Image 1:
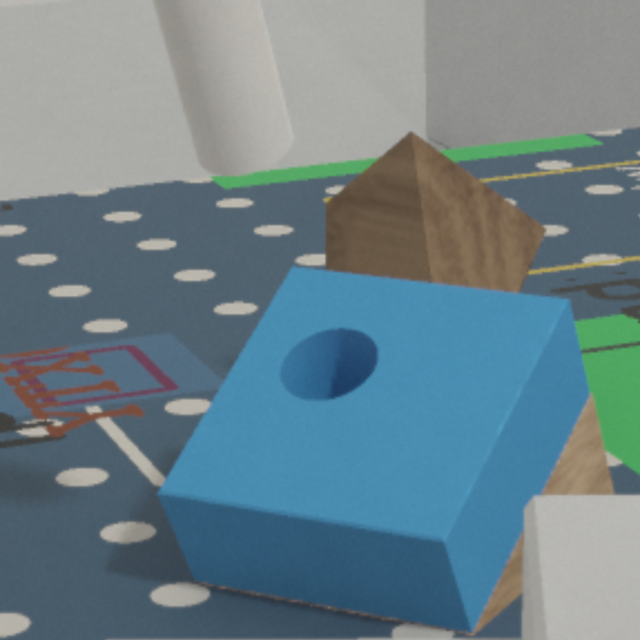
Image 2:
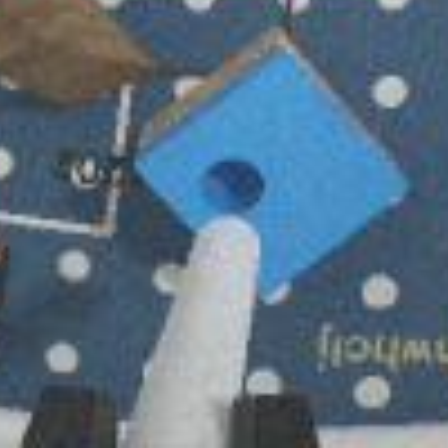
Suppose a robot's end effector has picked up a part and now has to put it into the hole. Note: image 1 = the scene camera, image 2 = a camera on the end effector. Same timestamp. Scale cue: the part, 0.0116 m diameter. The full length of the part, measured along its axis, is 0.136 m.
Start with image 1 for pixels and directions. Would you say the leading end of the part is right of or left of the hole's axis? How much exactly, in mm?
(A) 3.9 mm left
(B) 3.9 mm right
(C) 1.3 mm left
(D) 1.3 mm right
C

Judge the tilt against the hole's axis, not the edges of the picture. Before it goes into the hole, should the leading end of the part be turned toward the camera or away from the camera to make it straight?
away

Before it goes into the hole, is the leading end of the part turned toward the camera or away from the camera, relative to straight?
toward

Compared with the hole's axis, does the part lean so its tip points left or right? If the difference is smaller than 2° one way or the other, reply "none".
left

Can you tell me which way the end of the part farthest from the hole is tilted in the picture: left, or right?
Right

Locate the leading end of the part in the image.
(244, 146)

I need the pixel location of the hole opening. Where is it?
(329, 364)

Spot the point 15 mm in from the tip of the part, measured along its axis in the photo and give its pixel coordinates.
(214, 33)

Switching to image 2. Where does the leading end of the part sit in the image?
(227, 245)

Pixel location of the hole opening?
(232, 186)

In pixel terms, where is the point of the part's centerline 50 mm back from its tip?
(205, 334)

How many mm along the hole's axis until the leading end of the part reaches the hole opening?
35.6 mm

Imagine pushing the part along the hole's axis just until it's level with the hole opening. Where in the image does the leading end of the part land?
(228, 191)

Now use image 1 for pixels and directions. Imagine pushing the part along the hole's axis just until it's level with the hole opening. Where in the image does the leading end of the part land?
(318, 364)

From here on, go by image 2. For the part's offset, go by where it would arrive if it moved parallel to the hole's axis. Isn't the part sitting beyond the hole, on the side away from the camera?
Yes
